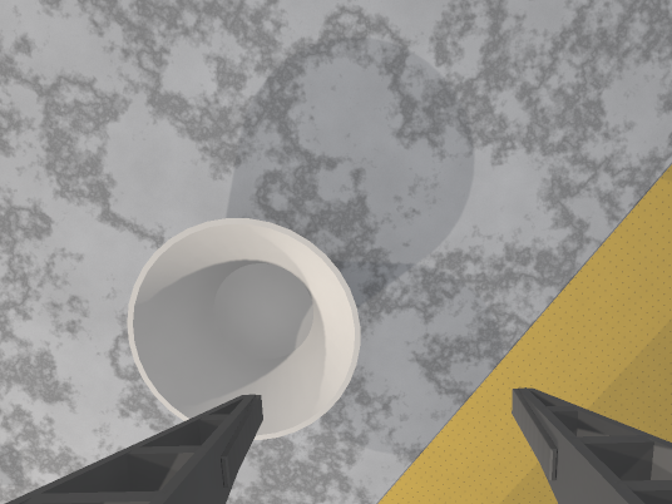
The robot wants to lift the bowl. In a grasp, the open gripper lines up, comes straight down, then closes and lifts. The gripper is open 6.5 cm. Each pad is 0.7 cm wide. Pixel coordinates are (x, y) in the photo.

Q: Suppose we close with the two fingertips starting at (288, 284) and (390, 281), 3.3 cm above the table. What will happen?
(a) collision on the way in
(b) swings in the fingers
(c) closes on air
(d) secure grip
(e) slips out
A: b
